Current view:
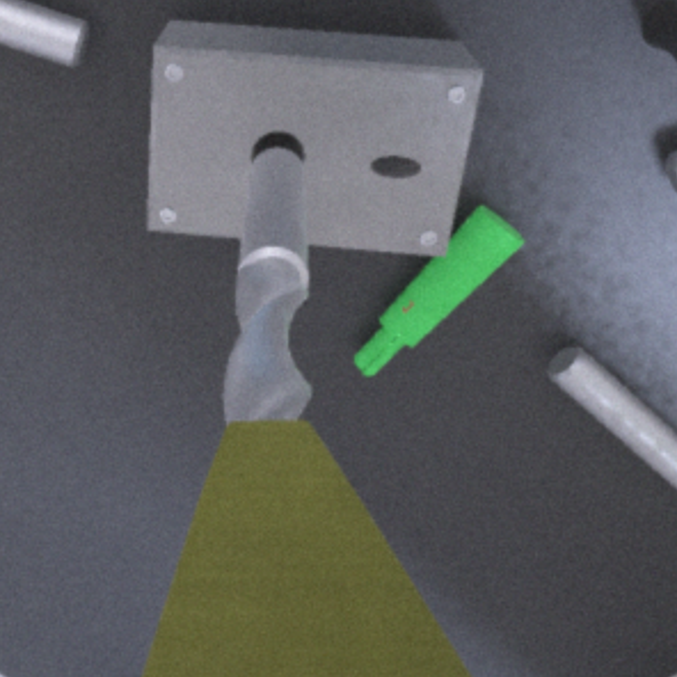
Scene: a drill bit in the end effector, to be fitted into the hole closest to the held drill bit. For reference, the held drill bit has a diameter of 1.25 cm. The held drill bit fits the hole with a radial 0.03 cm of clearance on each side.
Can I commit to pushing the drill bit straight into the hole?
Yes. It's lined up and straight, so push it straight in.
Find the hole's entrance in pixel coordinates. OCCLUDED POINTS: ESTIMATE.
(277,157)
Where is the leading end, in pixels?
(277,172)
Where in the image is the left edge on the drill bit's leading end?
(255,171)
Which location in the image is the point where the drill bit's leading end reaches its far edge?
(276,192)
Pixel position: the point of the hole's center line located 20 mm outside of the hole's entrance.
(276,185)
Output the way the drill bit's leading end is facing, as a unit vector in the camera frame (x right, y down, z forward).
[0.11, -0.47, 0.88]
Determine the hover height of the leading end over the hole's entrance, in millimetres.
11
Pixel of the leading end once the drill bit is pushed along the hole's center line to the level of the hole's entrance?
(277,157)
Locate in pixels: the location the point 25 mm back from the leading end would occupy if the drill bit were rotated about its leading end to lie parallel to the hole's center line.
(275,211)
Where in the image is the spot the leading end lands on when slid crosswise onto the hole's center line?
(277,172)
